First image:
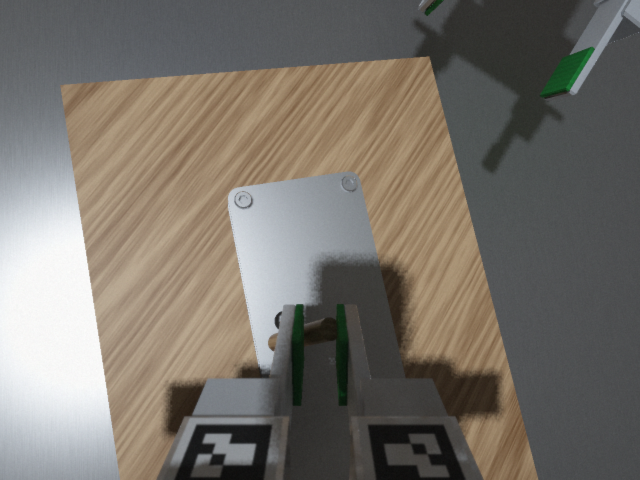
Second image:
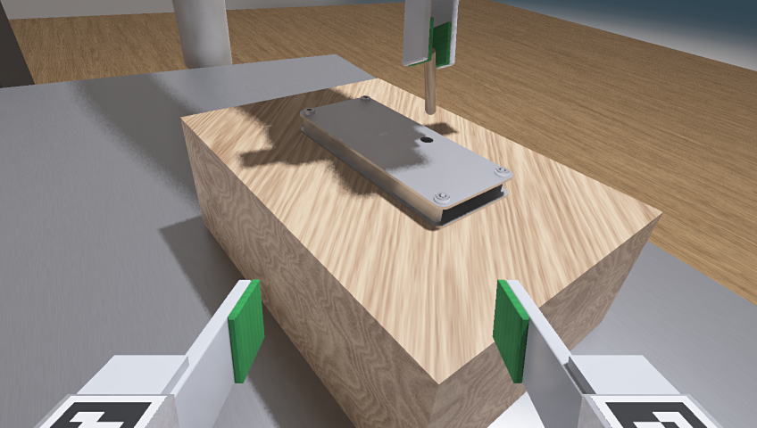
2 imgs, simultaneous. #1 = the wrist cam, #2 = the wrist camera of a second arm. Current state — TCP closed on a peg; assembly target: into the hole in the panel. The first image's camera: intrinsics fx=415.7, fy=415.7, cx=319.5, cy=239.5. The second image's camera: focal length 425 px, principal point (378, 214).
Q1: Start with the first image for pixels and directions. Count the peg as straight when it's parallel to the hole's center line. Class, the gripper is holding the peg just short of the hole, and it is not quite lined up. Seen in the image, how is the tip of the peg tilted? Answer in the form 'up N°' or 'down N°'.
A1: down 10°

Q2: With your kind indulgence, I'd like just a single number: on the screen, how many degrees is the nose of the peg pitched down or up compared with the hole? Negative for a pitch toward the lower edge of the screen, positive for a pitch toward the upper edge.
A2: -10°

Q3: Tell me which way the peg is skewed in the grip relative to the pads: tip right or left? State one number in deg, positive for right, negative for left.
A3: -28

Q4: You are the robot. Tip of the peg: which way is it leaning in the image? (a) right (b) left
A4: b

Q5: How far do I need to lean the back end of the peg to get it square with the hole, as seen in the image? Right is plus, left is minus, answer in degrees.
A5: -16°

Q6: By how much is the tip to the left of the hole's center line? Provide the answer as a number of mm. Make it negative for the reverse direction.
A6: 5.3

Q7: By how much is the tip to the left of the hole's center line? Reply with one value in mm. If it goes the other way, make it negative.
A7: 5.3

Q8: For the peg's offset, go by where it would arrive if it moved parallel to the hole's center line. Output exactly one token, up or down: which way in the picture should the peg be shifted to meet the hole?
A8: up

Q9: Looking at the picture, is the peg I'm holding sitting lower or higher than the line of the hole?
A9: lower
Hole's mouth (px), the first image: (284, 320)
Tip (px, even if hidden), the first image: (273, 343)
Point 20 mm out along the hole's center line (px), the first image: (292, 322)
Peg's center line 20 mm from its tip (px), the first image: (299, 337)
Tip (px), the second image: (430, 113)
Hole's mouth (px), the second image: (426, 139)
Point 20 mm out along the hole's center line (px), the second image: (431, 106)
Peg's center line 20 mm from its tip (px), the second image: (430, 83)
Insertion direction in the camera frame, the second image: [-0.06, 0.81, 0.58]
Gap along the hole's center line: 12.0 mm
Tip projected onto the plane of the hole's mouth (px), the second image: (427, 133)
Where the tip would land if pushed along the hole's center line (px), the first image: (270, 340)

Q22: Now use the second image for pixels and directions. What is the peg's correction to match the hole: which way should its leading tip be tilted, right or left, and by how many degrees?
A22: Left, 7 degrees

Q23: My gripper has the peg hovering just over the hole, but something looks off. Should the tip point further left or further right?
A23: Further left.

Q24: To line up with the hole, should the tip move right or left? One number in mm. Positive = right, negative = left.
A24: -0.2

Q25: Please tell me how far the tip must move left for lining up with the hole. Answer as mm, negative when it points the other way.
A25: 0.2
